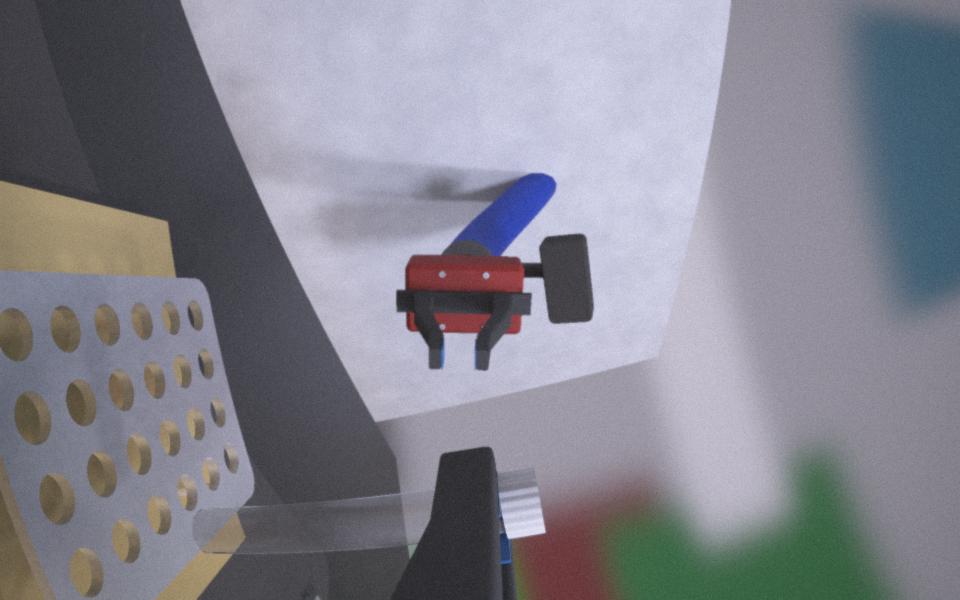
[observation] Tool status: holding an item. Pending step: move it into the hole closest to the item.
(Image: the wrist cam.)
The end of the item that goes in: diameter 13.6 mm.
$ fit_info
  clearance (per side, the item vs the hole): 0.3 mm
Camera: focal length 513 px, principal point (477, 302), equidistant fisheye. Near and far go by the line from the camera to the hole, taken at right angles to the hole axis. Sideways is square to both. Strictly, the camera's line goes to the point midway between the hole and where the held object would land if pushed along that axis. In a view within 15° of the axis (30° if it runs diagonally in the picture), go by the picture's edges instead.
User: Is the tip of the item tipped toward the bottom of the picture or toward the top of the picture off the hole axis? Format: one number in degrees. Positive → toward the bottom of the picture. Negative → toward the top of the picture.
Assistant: -3
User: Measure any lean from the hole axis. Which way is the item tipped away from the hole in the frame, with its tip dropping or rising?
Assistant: rising
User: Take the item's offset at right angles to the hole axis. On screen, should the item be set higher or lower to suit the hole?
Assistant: lower
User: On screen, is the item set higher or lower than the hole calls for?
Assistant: higher
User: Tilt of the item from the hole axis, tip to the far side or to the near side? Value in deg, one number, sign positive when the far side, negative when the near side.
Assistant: 5
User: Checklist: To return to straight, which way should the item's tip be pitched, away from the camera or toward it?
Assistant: The tip should be pitched 5° toward the camera.
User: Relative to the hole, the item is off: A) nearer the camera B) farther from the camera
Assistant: B
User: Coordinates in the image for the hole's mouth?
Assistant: (126, 541)
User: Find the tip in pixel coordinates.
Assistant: (204, 531)
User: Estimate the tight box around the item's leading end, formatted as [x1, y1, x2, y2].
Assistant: [191, 510, 215, 551]
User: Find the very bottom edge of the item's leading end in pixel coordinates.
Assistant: (206, 551)
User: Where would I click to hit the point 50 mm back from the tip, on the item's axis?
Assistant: (359, 523)
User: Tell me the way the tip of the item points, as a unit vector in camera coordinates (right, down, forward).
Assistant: [-0.98, 0.19, 0.05]
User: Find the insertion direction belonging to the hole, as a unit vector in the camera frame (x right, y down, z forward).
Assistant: [-0.98, 0.21, -0.05]
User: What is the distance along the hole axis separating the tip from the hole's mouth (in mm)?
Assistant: 29 mm
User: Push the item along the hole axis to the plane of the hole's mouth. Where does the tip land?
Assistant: (132, 535)
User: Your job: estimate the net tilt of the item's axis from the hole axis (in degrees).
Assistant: 6 deg
